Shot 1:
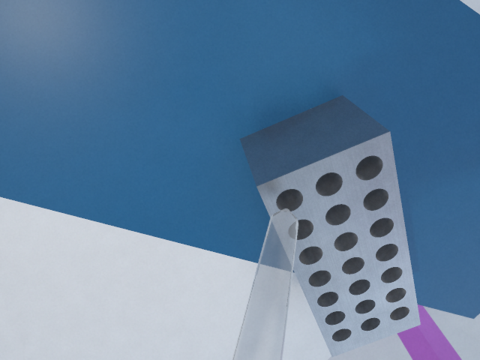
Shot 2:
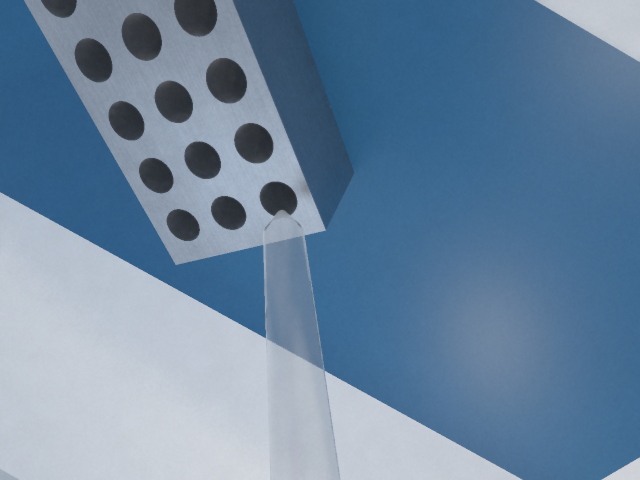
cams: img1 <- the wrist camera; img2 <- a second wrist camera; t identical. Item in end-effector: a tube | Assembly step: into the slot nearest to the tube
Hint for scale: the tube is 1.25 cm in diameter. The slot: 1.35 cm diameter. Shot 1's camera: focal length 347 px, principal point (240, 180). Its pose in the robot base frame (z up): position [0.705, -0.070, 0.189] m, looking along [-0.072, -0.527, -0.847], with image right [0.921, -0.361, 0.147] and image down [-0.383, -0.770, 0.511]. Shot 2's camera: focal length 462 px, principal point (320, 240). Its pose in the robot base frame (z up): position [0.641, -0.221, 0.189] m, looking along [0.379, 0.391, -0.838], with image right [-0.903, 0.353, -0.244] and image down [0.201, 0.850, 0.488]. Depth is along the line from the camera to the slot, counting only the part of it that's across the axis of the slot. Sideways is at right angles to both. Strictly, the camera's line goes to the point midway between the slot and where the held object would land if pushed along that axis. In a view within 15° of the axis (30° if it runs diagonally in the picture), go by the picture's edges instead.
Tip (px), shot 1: (286, 211)
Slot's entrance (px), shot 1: (289, 200)
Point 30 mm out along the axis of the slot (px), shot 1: (309, 241)
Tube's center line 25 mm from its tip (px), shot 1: (280, 241)
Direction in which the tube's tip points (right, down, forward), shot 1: [0.21, -0.39, 0.90]
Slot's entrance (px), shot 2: (278, 199)
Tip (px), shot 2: (281, 214)
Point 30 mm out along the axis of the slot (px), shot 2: (244, 243)
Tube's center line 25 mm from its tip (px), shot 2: (286, 264)
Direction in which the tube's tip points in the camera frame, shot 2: [-0.11, -0.61, 0.79]
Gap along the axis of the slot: 9.0 mm
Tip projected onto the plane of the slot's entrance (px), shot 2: (290, 202)
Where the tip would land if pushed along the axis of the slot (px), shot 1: (281, 200)

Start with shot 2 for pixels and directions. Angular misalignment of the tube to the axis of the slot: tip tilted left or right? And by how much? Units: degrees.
21° left

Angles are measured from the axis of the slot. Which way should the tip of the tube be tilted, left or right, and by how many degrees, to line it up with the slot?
Right, 21 degrees

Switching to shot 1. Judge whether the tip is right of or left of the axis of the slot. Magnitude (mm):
3.6 mm left

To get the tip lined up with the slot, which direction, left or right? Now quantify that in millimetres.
3.6 mm right

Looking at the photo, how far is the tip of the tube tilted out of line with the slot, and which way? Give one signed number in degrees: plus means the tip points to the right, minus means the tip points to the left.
16°
